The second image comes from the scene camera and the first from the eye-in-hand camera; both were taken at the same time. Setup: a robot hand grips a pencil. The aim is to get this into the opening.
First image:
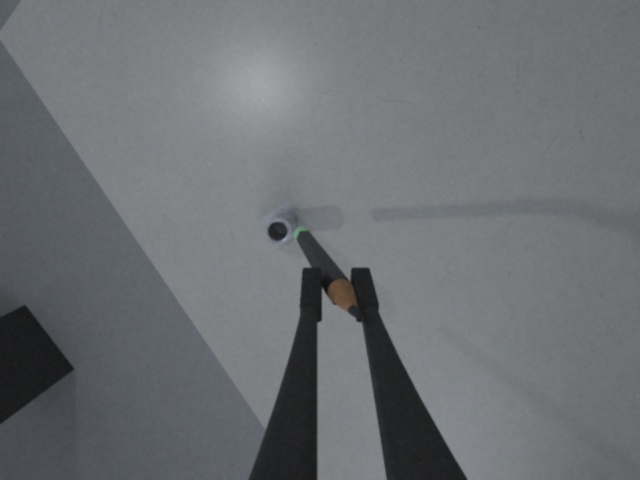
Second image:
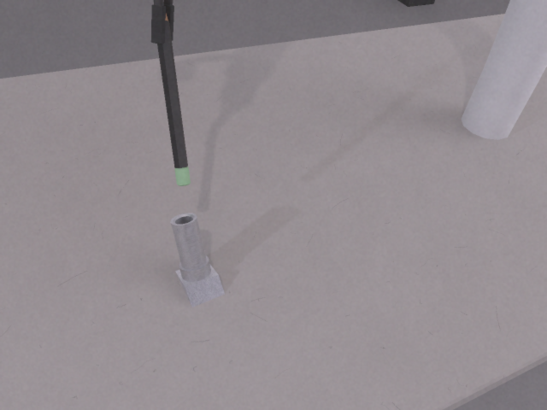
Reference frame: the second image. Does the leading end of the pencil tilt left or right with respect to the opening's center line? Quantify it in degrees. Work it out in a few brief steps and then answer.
Leading end at (183, 184)
50 mm back along its center line: (175, 121)
If it were straight, that would be at (170, 123)
The difference has a component of 5.7 px right
At about 1.35 px/mm, that's 5.7 / 1.35 = 4.2 mm
Its rear end leans asin(4.2 / 50) = 5° that way, so its leading end points left
=> 5° left
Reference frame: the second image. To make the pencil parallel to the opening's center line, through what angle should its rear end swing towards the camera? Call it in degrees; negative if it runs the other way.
8
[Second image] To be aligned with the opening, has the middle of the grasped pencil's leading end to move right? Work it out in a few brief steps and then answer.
Leading end at (183, 184), opening at (183, 219)
Gap along the axis ≈ 21.2 mm
Pushed straight in, it lands at (189, 208)
Its miss has a component of 7.7 px right
Scale that way ≈ 1.28 px/mm
Offset = 7.7 / 1.28 = 6.0 mm
=> No
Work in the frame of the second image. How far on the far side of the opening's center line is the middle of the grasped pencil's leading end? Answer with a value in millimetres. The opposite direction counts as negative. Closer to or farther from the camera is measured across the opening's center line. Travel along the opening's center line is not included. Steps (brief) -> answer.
Leading end at (183, 184), opening at (183, 219)
Gap along the axis ≈ 21.2 mm
Pushed straight in, it lands at (189, 208)
Its miss has a component of 9.2 px away from the camera
Scale that way ≈ 0.53 px/mm
Offset = 9.2 / 0.53 = 17.4 mm
=> 17.4
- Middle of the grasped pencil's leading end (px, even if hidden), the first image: (301, 234)
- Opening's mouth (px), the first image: (277, 231)
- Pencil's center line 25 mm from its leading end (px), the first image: (306, 241)
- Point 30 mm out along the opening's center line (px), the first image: (272, 237)
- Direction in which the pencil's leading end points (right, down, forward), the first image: [-0.16, -0.18, 0.97]
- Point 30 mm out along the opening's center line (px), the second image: (175, 183)
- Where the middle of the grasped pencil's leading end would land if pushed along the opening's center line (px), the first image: (303, 230)
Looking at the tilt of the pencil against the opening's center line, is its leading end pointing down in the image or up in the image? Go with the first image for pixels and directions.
Up
